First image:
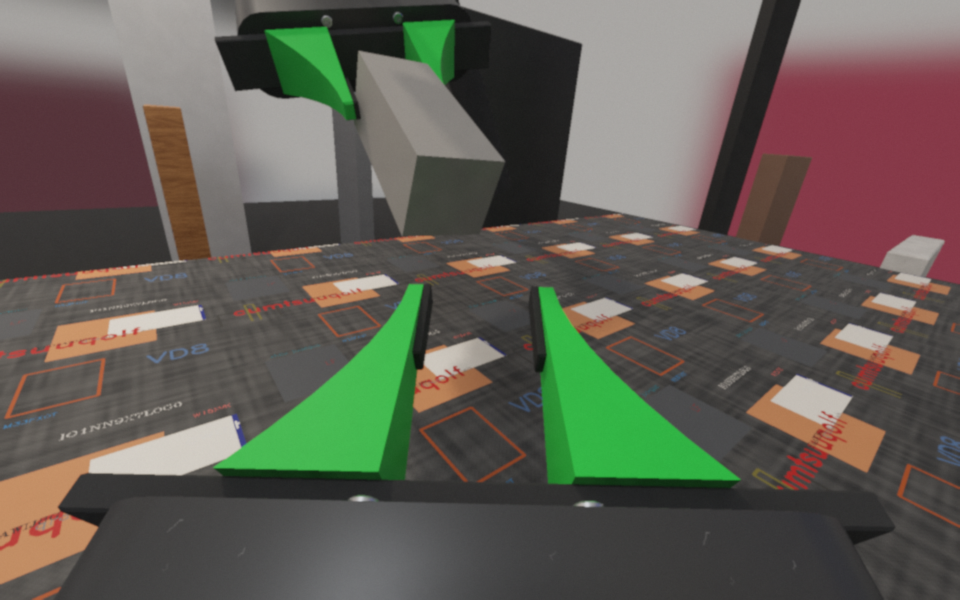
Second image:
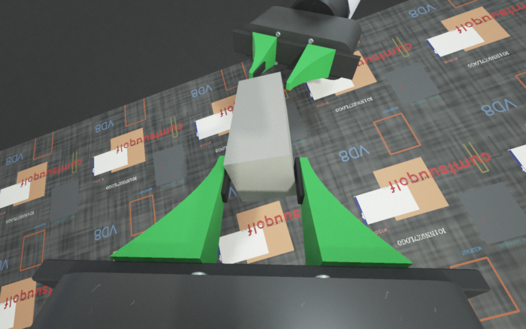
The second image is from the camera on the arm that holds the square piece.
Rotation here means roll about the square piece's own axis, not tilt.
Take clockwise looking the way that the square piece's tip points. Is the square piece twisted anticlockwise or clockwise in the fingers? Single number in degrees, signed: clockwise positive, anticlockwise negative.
-14
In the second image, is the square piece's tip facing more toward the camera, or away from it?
away
